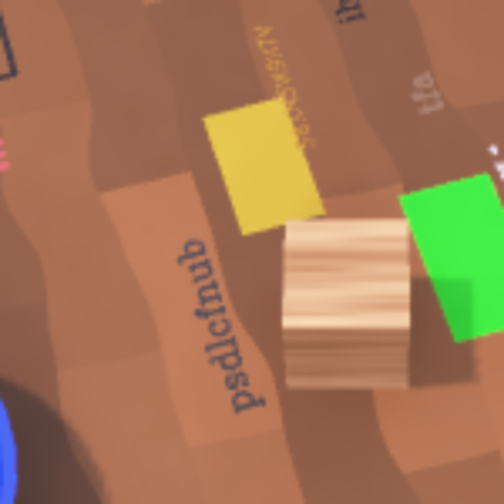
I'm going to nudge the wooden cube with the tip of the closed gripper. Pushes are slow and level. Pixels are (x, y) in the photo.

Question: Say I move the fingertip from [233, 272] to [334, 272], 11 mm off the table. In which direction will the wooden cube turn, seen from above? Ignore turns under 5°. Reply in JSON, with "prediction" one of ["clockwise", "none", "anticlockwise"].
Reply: {"prediction": "clockwise"}
